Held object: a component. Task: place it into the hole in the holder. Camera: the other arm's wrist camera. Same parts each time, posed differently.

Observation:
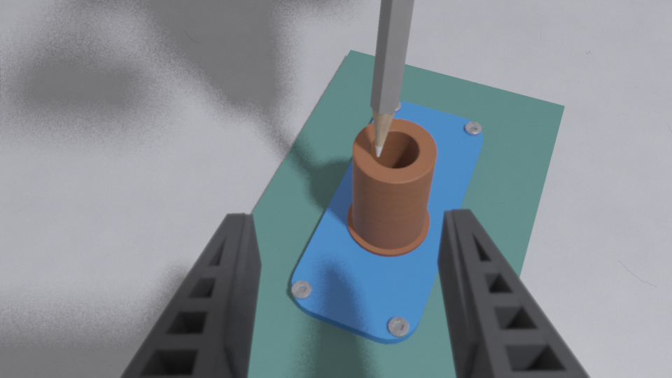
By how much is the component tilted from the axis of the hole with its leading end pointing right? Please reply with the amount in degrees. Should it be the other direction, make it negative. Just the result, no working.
-3
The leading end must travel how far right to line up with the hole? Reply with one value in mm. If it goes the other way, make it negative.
5.0
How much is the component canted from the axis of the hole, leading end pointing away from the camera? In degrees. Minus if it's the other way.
-8
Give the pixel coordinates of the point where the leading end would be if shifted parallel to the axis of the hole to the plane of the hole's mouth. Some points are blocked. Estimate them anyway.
(377, 159)
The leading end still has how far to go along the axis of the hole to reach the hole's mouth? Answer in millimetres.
1.5 mm

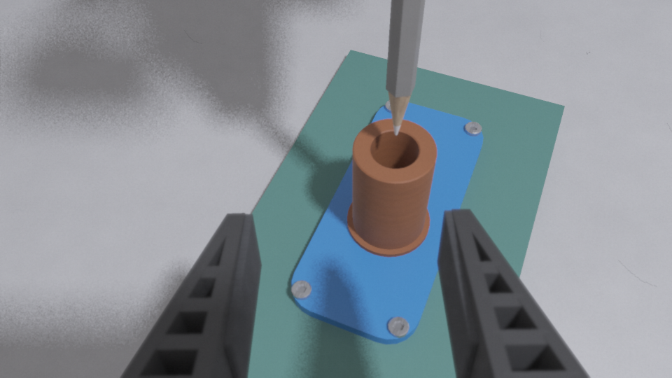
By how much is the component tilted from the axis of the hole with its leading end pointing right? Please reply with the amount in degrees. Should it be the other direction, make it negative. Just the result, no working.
0
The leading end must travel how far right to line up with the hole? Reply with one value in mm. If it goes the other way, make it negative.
0.0
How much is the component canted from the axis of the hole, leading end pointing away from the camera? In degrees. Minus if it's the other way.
0
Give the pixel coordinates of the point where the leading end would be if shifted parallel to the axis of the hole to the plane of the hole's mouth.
(394, 148)
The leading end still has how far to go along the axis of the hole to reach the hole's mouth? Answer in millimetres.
6.8 mm

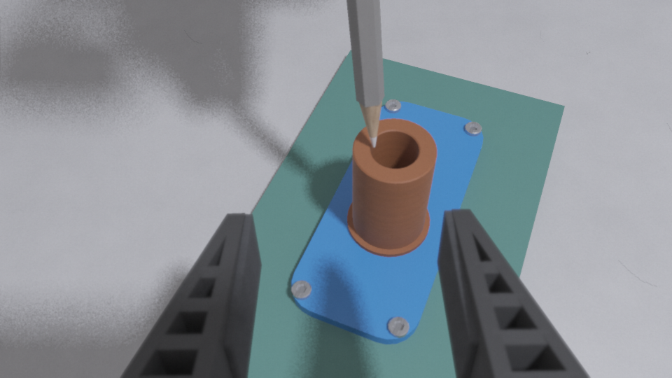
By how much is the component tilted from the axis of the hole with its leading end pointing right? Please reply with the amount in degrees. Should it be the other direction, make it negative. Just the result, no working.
5
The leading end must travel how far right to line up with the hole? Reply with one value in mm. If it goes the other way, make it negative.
6.5
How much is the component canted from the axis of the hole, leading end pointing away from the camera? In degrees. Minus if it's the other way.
-5
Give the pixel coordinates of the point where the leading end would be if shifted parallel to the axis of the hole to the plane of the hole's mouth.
(373, 148)
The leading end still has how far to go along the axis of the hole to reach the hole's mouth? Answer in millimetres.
0.9 mm
